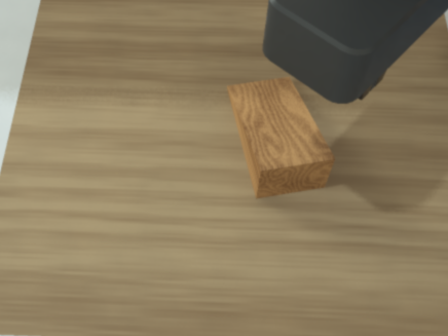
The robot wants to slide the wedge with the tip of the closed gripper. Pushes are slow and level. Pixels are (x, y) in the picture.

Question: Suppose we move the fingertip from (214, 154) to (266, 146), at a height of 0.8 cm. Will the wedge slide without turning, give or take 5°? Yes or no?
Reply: Yes
